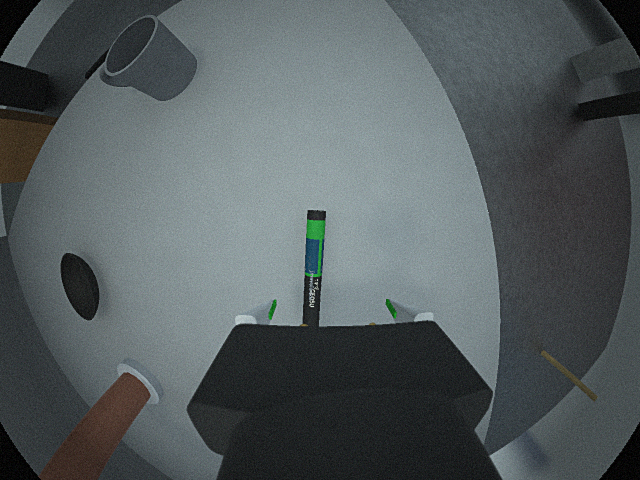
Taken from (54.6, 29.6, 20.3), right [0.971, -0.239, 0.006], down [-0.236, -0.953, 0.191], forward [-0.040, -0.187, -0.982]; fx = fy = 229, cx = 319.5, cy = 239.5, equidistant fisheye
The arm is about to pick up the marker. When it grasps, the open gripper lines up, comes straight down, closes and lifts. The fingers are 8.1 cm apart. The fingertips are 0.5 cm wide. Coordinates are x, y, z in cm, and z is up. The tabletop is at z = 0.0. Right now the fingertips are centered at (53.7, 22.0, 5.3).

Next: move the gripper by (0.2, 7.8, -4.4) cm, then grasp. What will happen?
The fingers miss it, and close on air.

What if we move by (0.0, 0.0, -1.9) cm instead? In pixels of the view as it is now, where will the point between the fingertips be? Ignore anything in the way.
(330, 292)

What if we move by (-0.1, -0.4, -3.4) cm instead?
(329, 289)

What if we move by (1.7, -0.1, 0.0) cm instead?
(354, 298)

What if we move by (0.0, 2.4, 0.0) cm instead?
(324, 273)
